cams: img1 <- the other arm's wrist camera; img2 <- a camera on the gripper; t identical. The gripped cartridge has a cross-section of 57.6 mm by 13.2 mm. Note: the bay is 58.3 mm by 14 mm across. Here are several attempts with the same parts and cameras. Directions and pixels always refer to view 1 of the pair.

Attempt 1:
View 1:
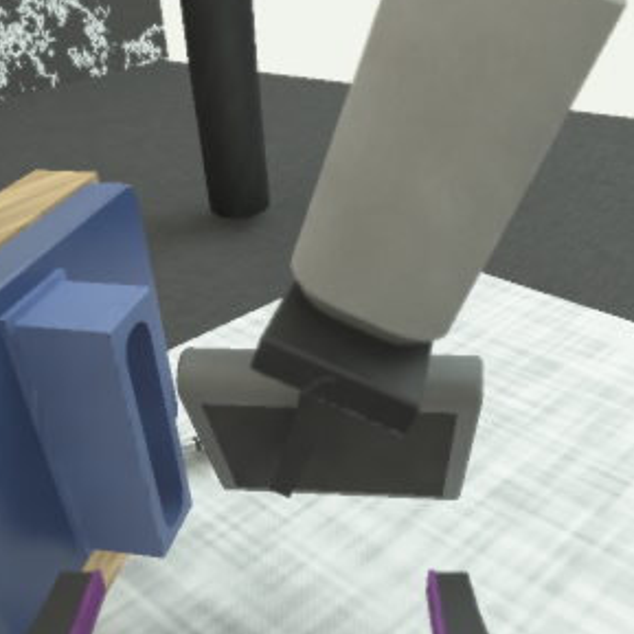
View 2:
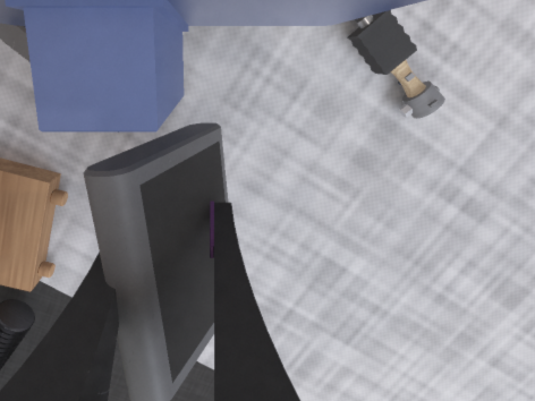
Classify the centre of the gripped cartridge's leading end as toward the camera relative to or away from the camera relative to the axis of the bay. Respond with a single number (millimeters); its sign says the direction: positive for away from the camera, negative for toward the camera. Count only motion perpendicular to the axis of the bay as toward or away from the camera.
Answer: 7.5

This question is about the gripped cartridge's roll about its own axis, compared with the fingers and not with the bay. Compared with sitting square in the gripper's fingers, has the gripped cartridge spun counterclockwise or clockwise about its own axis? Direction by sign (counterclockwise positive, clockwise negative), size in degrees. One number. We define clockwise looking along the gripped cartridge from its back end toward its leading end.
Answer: 25

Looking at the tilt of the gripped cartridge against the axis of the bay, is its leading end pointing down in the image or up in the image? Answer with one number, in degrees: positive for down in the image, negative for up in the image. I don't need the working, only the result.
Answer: 3

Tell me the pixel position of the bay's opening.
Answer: (158, 433)

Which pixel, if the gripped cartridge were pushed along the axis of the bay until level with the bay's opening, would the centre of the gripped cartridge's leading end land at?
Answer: (170, 423)

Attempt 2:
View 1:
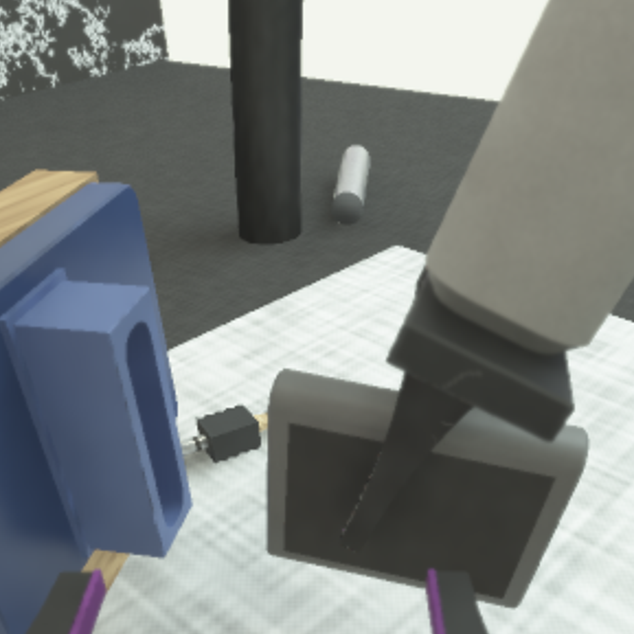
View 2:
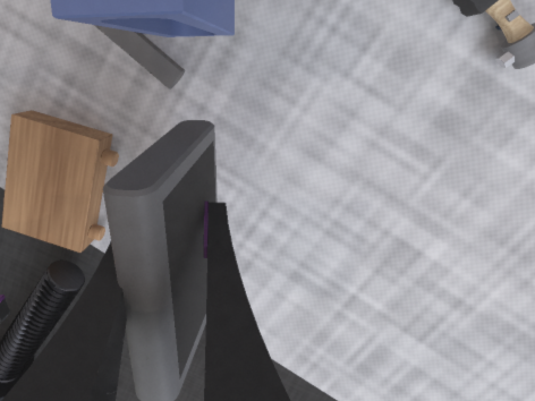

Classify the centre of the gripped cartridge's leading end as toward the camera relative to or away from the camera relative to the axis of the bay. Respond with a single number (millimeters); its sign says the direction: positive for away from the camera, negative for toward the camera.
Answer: 0.0

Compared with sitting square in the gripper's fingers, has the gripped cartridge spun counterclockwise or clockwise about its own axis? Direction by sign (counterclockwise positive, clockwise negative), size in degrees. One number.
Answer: 15

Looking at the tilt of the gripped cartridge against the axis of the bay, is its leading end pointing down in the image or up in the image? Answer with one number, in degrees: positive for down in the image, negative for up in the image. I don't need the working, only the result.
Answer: -6

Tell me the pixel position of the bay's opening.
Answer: (158, 433)

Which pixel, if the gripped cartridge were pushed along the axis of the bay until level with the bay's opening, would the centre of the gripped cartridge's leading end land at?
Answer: (156, 457)

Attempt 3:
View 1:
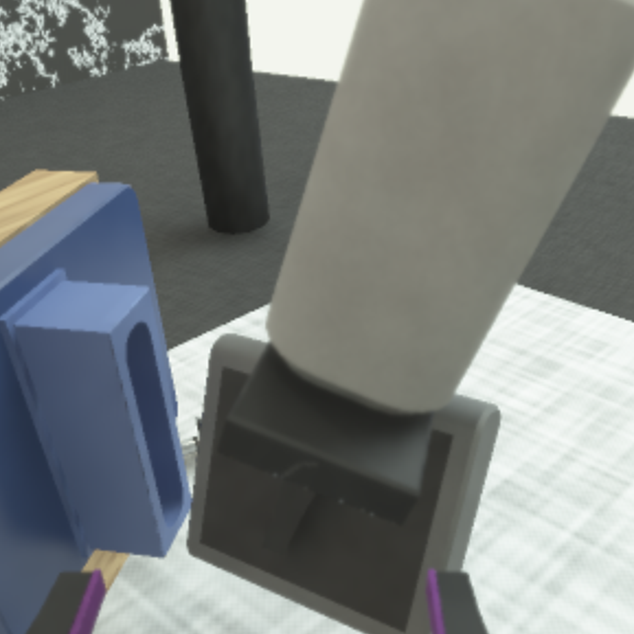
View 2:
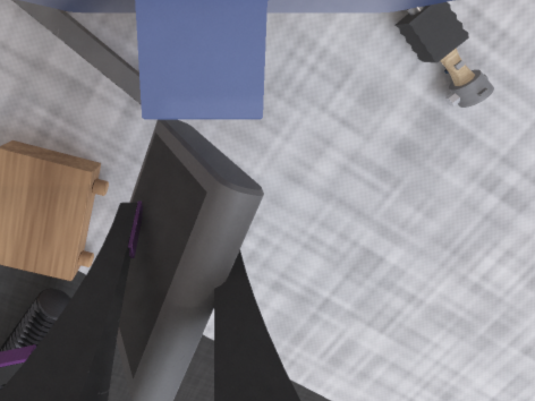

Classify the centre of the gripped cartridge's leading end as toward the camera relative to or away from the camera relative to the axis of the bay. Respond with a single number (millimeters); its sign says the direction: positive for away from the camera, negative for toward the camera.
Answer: 0.9

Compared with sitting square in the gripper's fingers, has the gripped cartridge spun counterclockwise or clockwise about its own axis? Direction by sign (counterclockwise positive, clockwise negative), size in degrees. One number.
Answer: -25

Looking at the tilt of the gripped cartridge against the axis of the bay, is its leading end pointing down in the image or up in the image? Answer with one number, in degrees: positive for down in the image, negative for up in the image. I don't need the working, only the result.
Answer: -11

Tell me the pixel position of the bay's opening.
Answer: (158, 433)

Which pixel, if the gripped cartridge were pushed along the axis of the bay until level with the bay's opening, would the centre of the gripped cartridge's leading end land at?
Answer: (158, 443)

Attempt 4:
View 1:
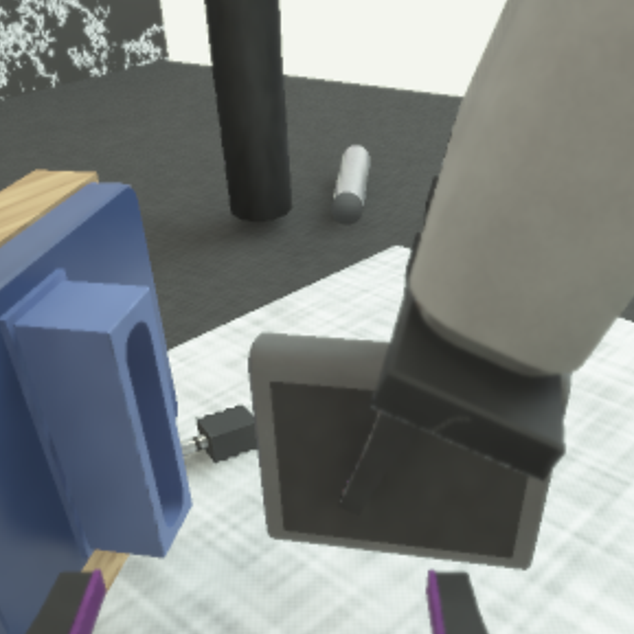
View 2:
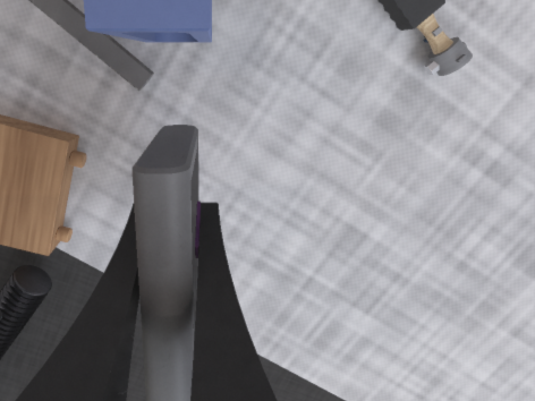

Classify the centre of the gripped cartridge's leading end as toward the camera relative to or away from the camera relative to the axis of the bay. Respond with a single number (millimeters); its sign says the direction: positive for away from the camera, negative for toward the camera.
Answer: 0.0

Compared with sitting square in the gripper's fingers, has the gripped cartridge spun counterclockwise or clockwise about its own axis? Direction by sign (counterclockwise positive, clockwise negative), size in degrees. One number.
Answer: 0

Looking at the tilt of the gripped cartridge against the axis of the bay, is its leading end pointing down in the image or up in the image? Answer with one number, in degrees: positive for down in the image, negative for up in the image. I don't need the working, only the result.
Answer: 0

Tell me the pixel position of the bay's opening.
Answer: (158, 433)

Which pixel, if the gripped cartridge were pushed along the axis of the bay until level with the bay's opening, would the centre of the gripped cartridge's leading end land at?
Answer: (158, 433)

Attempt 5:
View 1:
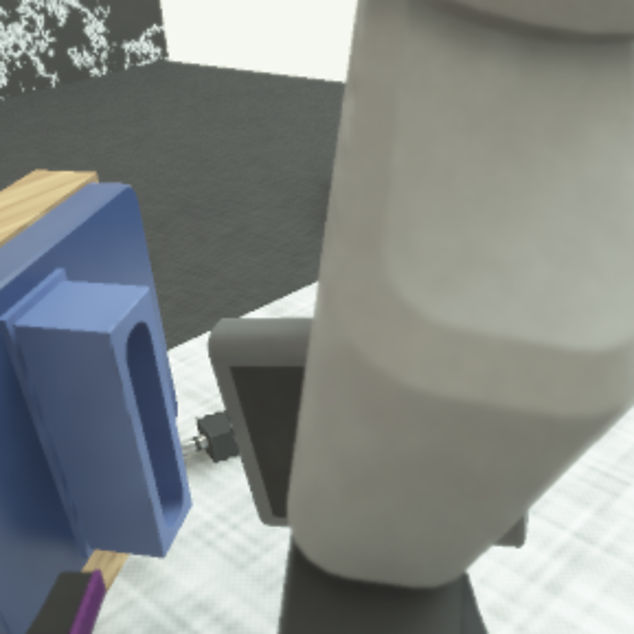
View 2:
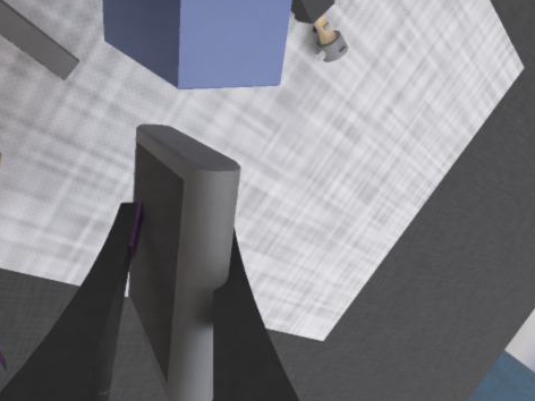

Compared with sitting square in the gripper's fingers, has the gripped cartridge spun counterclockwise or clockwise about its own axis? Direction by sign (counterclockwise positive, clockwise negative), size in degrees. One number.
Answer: -25

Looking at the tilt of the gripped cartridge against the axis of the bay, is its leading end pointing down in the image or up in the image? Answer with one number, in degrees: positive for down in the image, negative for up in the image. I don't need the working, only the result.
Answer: 3

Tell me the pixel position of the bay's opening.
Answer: (158, 433)

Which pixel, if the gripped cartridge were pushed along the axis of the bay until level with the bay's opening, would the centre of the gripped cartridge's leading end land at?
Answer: (159, 422)
